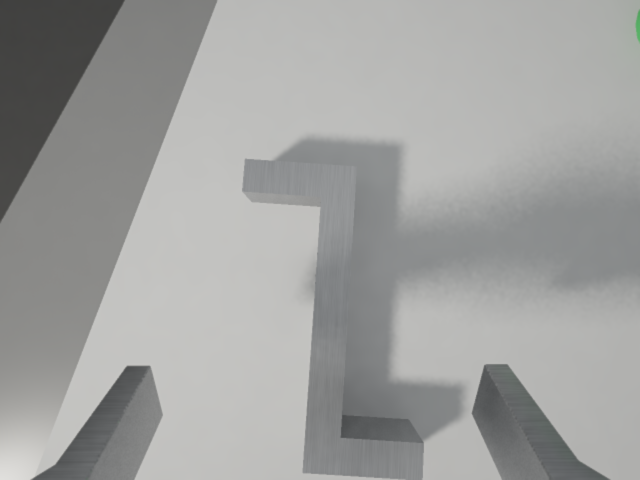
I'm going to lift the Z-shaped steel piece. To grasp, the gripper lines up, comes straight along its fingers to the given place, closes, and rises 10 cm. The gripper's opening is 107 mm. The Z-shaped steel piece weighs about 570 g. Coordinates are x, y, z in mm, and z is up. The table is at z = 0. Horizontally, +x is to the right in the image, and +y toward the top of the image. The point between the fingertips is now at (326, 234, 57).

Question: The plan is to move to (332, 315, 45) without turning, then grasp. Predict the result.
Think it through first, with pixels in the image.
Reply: Open fingertips: (195, 163) and (471, 164)
Their height above the table: 45 mm
Way in: clear.
Between the pads: nothing. They close 17 mm short of it.
Answer: The fingers miss it, and close on air.
